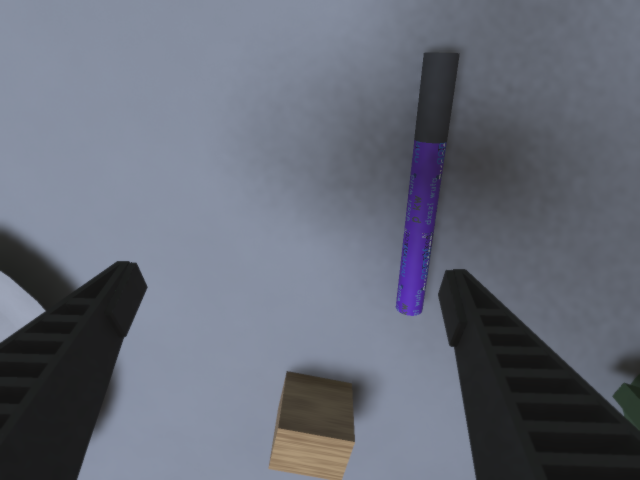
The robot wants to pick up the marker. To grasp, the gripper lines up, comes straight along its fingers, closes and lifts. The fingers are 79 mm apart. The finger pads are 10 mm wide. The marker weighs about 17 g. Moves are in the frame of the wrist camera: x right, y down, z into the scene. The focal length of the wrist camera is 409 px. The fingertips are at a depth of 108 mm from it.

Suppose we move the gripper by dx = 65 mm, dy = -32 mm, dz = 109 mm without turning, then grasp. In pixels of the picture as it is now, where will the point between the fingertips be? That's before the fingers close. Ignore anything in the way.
(427, 199)

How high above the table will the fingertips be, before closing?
9 mm

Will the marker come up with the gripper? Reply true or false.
true

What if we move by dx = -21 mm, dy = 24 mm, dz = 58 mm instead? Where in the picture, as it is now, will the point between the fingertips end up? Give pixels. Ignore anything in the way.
(249, 323)

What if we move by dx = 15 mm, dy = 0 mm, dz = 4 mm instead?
(348, 276)
